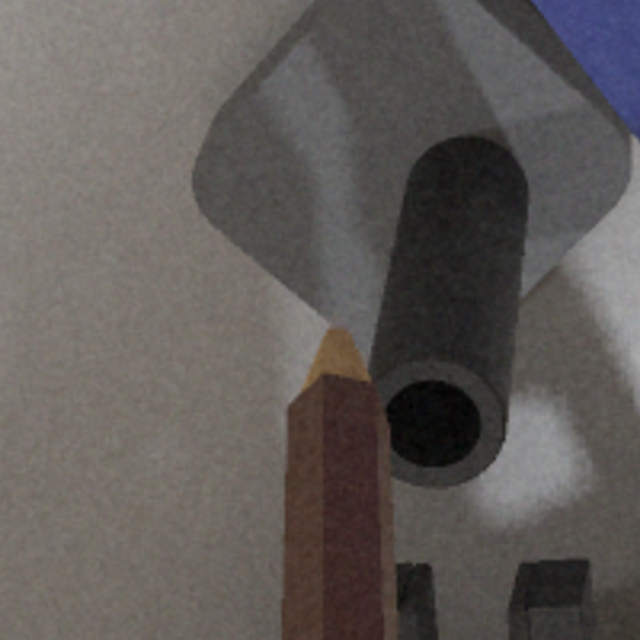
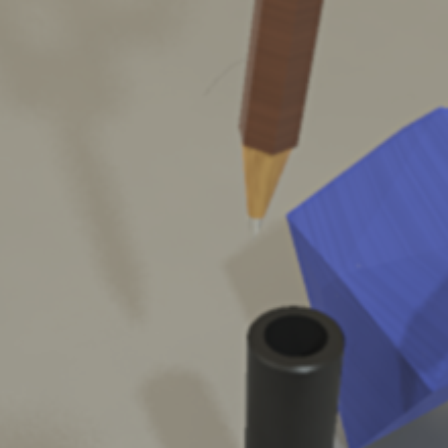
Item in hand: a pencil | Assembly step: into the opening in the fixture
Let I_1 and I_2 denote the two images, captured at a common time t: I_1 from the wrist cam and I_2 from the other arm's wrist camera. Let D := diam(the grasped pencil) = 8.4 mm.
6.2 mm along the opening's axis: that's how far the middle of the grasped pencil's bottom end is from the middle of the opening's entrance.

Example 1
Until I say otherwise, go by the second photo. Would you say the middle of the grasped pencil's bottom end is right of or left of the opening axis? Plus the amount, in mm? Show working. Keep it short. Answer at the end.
Leading end at (252, 237), opening at (296, 335)
Gap along the axis ≈ 6.2 mm
Pushed straight in, it lands at (251, 271)
Its miss has a component of 46.7 px left
Scale that way ≈ 7.03 px/mm
Offset = 46.7 / 7.03 = 6.6 mm
=> 6.6 mm left

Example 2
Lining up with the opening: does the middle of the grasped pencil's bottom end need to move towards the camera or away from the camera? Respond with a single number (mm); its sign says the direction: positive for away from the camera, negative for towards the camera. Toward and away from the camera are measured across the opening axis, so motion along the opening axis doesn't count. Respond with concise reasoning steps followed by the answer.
The second photo: leading end at (252, 237), opening at (296, 335)
The first photo: leading end at (337, 317), opening at (432, 424)
Let g be the gap along the axis, d the offset away from the second photo's camera, and s the offset to the right in the second photo
s ≈ -6.6 mm
In the second photo it looks 13.7 mm out along the axis: 0.75 g + 0.66 d + 0.02 s = 13.7
In the first photo it looks -7.8 mm out along the axis: 0.46 g - 0.87 d - 0.19 s = -7.8
Solving: g = 6.3 mm, d = 13.8 mm
=> -13.8

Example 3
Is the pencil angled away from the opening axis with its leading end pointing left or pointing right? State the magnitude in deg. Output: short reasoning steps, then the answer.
Leading end at (252, 237)
30 mm back along its center line: (281, 48)
If it were straight, that would be at (256, 39)
The difference has a component of 25.0 px right
At about 8.15 px/mm, that's 25.0 / 8.15 = 3.1 mm
Its tail end leans asin(3.1 / 30) = 6° that way, so its leading end points left
=> 6 degrees left

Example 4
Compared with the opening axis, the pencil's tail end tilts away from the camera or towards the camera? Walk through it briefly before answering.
Leading end at (252, 237)
30 mm back along its center line: (281, 48)
If it were straight, that would be at (256, 39)
The difference has a component of 6.0 px towards the camera
At about 3.73 px/mm, that's 6.0 / 3.73 = 1.6 mm
Its tail end leans asin(1.6 / 30) = 3° that way, so its leading end points away from the camera
=> towards
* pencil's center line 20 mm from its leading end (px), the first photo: (338, 434)
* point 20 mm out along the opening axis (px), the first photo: (415, 534)
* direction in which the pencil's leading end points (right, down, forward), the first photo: [0.00, -0.58, 0.81]
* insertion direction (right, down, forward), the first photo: [0.11, -0.54, 0.83]
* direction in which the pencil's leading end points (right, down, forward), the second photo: [-0.14, 0.69, 0.71]
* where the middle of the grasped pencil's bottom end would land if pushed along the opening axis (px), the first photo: (344, 287)
